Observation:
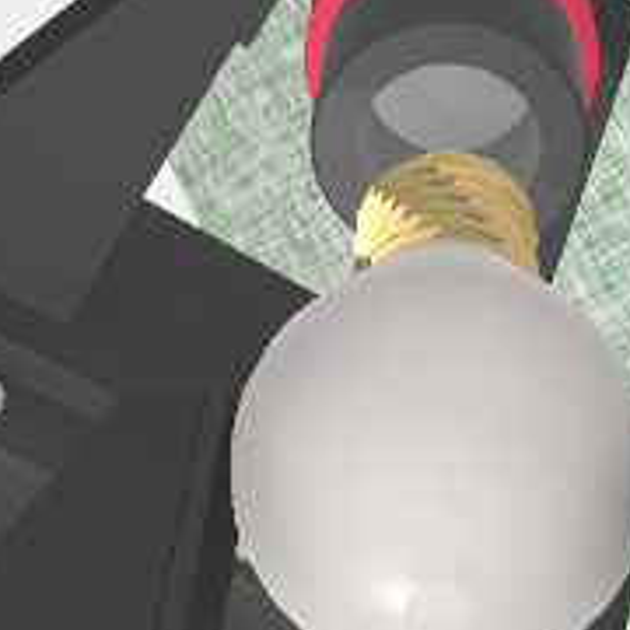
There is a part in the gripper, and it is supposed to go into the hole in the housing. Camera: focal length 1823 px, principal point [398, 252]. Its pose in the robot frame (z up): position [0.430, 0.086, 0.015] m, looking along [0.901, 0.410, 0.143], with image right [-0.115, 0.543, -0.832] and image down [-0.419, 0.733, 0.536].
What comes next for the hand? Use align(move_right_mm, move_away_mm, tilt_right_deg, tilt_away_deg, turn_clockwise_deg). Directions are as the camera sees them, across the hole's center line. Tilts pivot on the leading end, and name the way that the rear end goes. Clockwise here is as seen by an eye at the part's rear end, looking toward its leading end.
align(0.0, 0.0, 0, 0, 0)
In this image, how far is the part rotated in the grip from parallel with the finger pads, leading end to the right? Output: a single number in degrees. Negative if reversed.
0
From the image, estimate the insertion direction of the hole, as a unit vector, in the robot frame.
[0.98, 0.00, -0.18]
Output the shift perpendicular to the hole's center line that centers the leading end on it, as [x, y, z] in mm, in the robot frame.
[0.0, 0.0, 0.0]
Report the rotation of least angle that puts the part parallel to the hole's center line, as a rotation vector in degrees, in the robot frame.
[0, 0, 0]
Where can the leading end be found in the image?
[447, 227]
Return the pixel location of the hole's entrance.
[448, 147]
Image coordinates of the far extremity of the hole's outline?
[447, 227]
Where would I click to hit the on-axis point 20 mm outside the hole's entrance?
[445, 296]
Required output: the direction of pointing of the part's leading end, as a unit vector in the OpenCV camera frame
[0.03, -0.51, 0.86]
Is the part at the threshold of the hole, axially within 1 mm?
no
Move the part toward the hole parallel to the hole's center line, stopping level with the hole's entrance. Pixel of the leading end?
[448, 147]
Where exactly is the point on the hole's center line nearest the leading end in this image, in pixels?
[447, 227]
